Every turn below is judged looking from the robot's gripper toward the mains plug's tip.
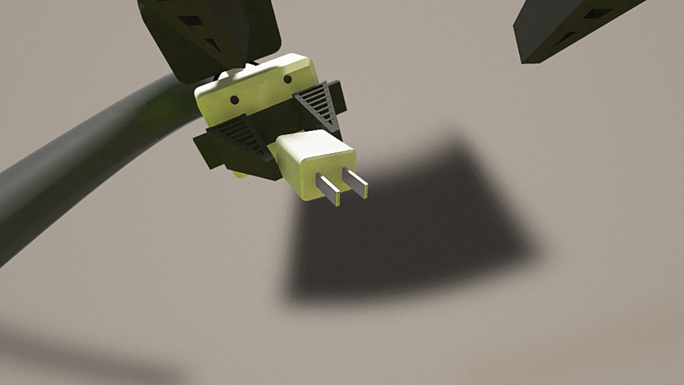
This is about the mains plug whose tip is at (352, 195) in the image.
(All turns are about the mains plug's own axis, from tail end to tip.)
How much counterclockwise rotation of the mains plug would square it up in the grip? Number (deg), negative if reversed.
-17.1
